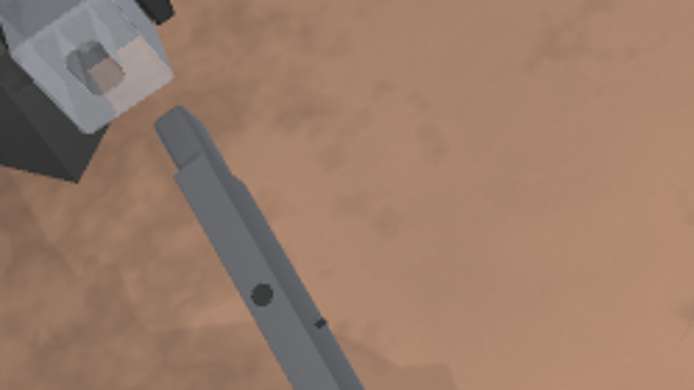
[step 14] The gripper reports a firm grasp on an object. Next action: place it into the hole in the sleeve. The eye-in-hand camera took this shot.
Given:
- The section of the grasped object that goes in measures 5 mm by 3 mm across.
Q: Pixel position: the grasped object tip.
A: [177, 123]
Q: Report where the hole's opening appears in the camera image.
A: [95, 68]
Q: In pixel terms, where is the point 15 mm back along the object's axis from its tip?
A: [258, 264]
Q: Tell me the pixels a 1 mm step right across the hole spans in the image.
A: 12.0
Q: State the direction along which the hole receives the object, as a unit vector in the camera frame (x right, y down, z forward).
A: [-0.29, -0.76, 0.58]
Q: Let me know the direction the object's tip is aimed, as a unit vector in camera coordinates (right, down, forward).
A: [-0.46, -0.83, 0.32]
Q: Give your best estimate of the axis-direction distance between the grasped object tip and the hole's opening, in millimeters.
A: 5
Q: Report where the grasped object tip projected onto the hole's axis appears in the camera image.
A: [109, 109]
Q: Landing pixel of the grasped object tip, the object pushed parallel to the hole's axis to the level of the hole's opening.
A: [162, 83]
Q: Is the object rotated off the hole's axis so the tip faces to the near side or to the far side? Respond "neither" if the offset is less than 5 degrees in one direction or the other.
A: Near side
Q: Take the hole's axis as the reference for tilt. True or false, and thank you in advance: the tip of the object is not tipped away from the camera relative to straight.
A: True
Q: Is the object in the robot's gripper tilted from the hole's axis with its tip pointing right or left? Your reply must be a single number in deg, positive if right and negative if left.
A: -8
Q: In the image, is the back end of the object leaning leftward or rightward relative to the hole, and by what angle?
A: Rightward, 8°
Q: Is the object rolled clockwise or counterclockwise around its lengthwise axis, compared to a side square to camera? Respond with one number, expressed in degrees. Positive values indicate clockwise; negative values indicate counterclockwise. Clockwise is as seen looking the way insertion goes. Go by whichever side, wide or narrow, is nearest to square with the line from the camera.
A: -13
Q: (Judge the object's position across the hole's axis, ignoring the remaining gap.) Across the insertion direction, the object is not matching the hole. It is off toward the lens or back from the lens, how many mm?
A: Back from the lens, 4 mm.
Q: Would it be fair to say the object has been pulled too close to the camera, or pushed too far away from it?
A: pushed
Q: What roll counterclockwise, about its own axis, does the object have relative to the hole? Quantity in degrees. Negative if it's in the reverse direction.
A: 3
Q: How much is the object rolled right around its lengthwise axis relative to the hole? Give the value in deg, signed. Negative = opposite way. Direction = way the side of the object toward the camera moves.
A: -3
